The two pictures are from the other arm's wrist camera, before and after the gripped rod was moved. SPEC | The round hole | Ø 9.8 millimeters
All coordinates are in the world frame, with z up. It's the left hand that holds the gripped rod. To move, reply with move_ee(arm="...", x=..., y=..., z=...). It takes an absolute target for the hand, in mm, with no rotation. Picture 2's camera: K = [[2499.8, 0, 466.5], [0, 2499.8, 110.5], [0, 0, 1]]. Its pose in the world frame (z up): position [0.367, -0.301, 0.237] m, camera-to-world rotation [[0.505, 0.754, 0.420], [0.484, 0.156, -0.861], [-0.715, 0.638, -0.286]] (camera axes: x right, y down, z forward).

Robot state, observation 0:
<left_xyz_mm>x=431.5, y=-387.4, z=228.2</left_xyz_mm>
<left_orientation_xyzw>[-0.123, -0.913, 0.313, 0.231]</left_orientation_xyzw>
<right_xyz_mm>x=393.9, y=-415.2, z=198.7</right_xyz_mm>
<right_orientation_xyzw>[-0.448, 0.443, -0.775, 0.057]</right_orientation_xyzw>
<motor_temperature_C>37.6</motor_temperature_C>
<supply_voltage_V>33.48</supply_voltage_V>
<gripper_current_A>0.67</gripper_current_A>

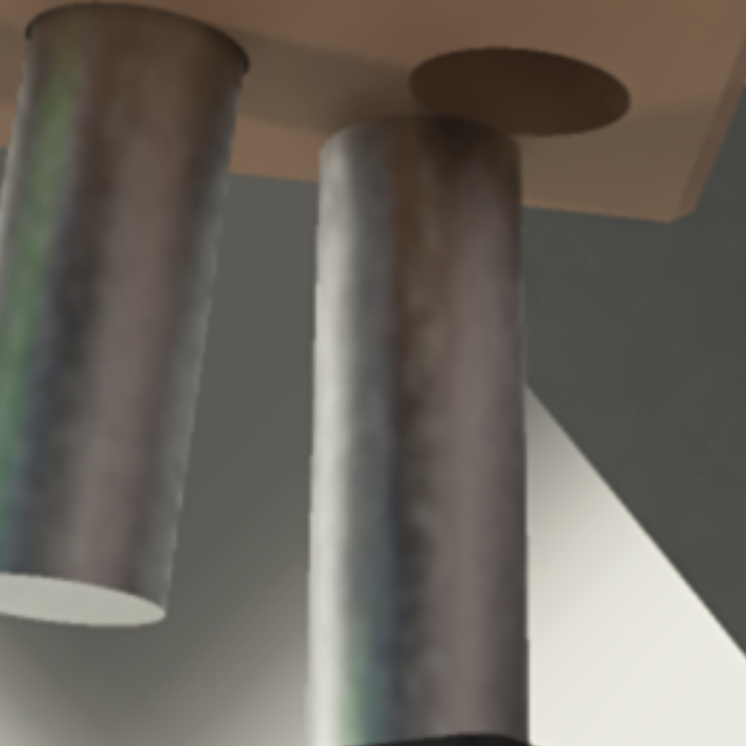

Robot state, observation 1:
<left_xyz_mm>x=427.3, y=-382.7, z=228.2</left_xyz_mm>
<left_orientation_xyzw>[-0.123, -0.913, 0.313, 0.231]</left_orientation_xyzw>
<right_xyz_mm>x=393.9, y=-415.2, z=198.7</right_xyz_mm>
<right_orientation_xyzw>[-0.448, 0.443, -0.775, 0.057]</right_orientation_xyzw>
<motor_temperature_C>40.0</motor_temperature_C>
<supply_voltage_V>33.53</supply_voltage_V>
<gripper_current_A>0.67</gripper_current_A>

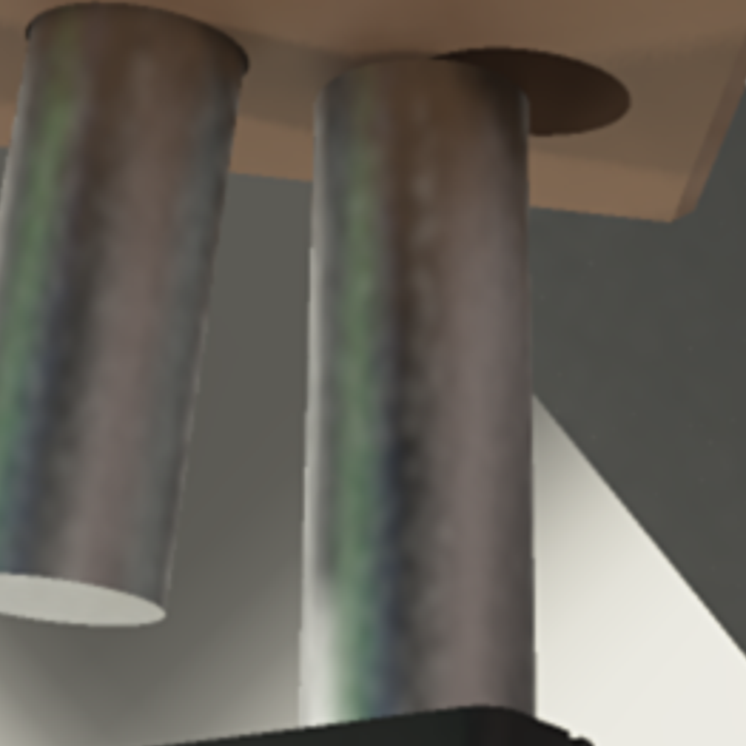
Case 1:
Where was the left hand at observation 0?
x=431.5, y=-387.4, z=228.2

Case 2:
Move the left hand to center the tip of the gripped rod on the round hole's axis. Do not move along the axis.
move_ee(arm="left", x=429.1, y=-379.8, z=225.5)

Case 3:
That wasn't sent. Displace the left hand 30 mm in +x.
move_ee(arm="left", x=457.3, y=-382.7, z=228.2)
